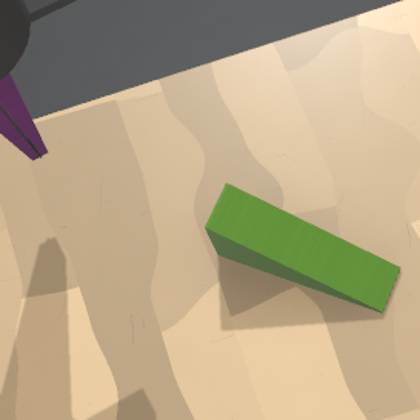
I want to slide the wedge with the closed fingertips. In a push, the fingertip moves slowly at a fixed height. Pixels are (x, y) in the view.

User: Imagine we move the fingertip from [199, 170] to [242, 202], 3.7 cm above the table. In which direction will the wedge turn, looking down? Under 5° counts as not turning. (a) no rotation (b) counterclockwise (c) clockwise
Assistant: a
